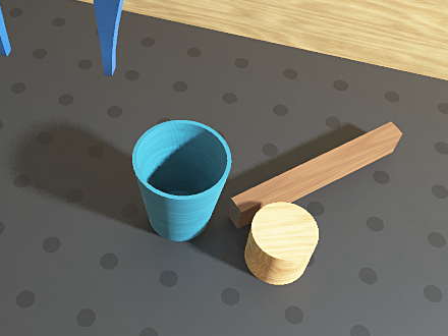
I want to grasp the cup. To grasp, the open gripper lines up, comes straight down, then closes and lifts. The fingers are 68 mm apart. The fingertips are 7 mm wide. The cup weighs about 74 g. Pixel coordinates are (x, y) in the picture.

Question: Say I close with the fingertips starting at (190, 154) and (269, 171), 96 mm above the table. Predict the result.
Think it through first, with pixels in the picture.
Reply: Way in: clear.
Between the pads: nothing. They close 3 mm short of it.
Answer: The fingers miss it, and close on air.
